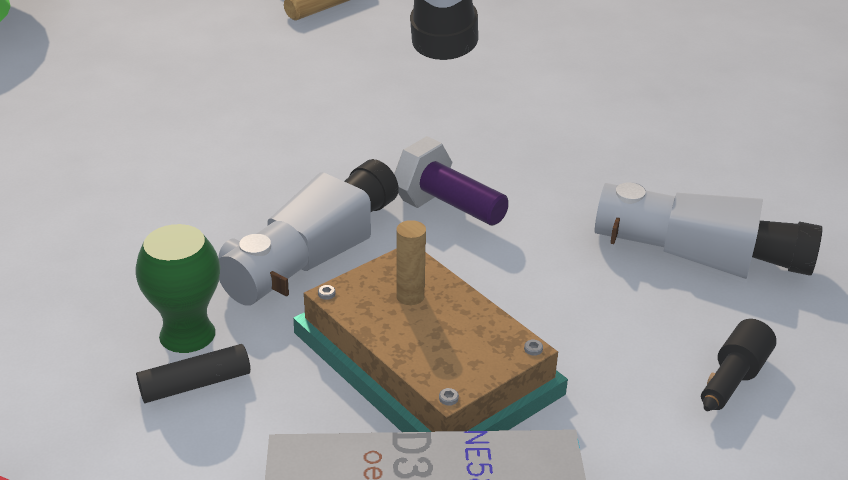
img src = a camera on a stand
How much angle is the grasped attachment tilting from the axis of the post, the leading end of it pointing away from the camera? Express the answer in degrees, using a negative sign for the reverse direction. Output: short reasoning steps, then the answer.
If it were straight, the grasped attachment would be seen about 63° from end-on
It's seen about 53° from end-on
Its top leans 63 - 53 = 10° toward the camera, so its leading end points away from the camera
Final answer: 10

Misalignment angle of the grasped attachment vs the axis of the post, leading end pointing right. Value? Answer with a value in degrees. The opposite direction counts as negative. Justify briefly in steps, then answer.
Leading end at (445, 39)
10 mm back along its center line: (443, 9)
If it were straight, that would be at (446, 6)
The difference has a component of 2.7 px left
At about 3.68 px/mm, that's 2.7 / 3.68 = 0.7 mm
Its top leans asin(0.7 / 10) = 4° that way, so its leading end points right
Final answer: 4

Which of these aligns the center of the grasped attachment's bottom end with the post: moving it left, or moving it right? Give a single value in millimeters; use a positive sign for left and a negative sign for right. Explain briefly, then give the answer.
Leading end at (445, 39), post at (411, 228)
Gap along the axis ≈ 66.7 mm
Pushed straight on, it lands at (439, 232)
Its miss has a component of 27.8 px right
Scale that way ≈ 3.19 px/mm
Offset = 27.8 / 3.19 = 8.7 mm
Final answer: 8.7

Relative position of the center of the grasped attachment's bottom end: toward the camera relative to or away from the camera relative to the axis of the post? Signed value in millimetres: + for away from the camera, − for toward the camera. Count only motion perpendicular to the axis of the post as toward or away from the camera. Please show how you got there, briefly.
Leading end at (445, 39), post at (411, 228)
Gap along the axis ≈ 66.7 mm
Pushed straight on, it lands at (439, 232)
Its miss has a component of 3.1 px toward the camera
Scale that way ≈ 1.89 px/mm
Offset = 3.1 / 1.89 = 1.6 mm
Final answer: -1.6

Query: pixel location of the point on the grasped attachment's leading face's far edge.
(444, 19)

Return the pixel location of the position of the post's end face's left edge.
(396, 228)

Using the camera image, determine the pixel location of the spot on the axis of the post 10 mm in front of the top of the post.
(411, 202)

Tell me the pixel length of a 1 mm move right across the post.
3.2

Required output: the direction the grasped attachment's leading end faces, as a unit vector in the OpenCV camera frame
[0.06, 0.67, 0.74]

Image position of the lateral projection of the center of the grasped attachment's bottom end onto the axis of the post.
(413, 36)
